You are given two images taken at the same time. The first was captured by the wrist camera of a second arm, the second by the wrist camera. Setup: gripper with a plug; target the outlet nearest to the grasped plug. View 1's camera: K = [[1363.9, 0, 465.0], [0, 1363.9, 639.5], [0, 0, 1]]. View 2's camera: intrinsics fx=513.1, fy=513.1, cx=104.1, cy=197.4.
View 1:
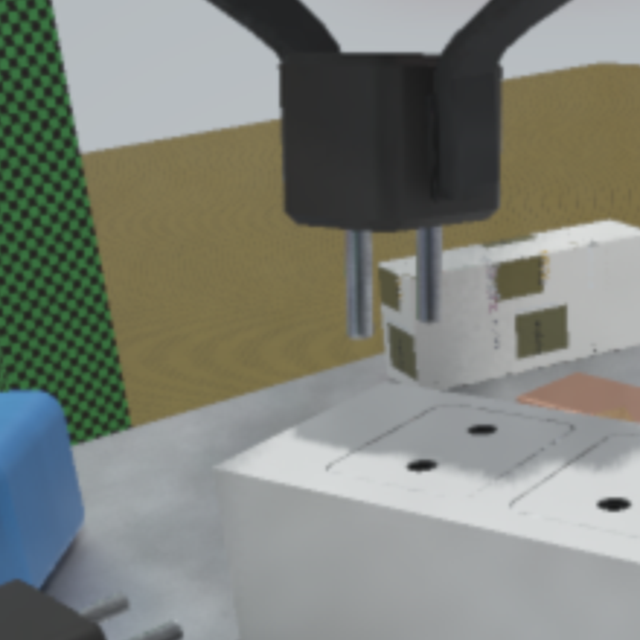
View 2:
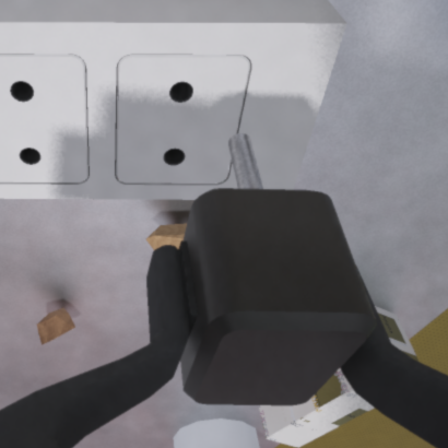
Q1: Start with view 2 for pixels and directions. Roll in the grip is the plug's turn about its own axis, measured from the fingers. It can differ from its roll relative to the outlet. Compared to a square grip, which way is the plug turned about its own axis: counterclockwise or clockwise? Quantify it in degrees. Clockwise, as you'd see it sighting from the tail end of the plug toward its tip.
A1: Counterclockwise, 4°

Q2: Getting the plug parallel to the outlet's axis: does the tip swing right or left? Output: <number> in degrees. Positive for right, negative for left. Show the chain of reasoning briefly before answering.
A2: Tip at (228, 172)
30 mm back along its center line: (254, 297)
If it were straight, that would be at (258, 284)
The difference has a component of 6.0 px left
At about 6.0 px/mm, that's 6.0 / 6.0 = 1.0 mm
Its tail end leans asin(1.0 / 30) = 2° that way, so its tip points right
Answer: -2

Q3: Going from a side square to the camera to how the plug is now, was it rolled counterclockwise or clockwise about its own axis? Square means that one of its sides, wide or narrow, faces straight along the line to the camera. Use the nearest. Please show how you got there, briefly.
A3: Across its tip, its midline runs from (219, 172) to (238, 172)
Square to the camera, that would run from (219, 174) to (238, 170)
So it's rolled about 20° clockwise
Answer: Clockwise

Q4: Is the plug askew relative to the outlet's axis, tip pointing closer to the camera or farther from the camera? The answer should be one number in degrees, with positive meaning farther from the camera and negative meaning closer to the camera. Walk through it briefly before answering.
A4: Tip at (228, 172)
30 mm back along its center line: (254, 297)
If it were straight, that would be at (258, 284)
The difference has a component of 13.6 px farther from the camera
At about 3.53 px/mm, that's 13.6 / 3.53 = 3.9 mm
Its tail end leans asin(3.9 / 30) = 7° that way, so its tip points closer to the camera
Answer: -7

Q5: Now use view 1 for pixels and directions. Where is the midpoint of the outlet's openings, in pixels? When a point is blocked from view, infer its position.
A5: (453, 447)

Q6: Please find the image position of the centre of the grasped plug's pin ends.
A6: (395, 329)

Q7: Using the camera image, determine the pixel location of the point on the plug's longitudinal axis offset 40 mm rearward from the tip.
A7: (393, 76)

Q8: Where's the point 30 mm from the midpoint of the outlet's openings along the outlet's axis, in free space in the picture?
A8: (441, 277)

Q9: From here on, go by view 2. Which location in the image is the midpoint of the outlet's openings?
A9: (177, 126)

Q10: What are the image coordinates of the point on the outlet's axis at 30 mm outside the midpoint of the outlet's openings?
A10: (191, 209)

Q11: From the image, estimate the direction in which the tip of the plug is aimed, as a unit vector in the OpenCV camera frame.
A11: [0.01, -0.76, 0.65]

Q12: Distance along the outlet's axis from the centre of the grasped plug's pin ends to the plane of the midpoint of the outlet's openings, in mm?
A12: 20.8 mm

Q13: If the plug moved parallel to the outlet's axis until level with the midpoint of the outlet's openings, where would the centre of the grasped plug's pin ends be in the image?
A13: (214, 118)

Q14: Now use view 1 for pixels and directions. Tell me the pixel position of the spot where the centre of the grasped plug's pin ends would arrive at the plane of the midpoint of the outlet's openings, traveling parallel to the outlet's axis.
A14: (405, 444)

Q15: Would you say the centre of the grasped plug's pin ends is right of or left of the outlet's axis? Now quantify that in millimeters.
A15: Left, 8.4 mm
